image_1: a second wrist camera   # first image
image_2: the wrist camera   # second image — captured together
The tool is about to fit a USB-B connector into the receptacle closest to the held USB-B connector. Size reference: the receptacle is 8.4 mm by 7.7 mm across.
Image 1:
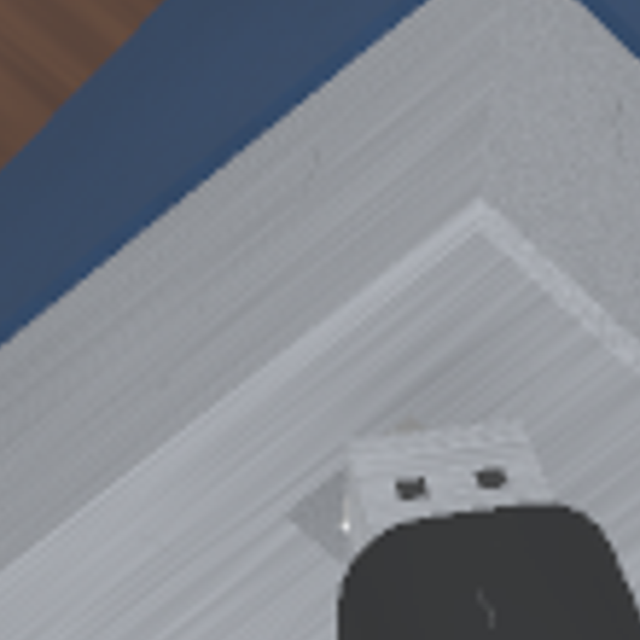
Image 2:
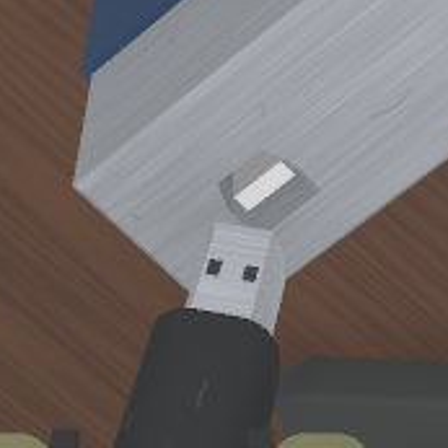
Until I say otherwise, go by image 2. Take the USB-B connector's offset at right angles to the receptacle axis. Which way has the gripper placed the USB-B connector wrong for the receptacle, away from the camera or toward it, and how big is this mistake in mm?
Away from the camera, 4 mm.

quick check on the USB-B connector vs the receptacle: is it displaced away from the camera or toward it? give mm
away from the camera, 4 mm

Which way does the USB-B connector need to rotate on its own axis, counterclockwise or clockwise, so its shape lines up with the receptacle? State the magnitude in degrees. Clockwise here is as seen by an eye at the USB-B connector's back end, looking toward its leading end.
counterclockwise, 42.2°

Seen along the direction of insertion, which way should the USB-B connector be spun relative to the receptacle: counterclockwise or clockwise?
It should be spun counterclockwise.

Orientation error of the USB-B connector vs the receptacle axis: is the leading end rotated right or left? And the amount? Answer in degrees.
right, 14.0°

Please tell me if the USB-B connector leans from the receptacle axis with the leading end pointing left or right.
right

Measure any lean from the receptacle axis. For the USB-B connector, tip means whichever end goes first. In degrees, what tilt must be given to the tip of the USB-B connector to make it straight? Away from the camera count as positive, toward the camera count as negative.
+13.1°

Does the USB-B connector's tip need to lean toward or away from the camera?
It needs to lean away from the camera.
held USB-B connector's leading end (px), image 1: (435, 503)
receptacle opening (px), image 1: (403, 514)
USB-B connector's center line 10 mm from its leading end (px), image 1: (470, 612)
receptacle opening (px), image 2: (264, 190)
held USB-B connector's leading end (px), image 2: (245, 250)
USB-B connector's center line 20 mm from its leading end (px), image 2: (196, 427)
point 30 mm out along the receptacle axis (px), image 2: (276, 404)
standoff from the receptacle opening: 0.4 cm
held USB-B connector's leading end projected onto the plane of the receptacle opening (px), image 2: (244, 225)
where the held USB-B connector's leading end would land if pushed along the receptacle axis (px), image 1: (442, 442)
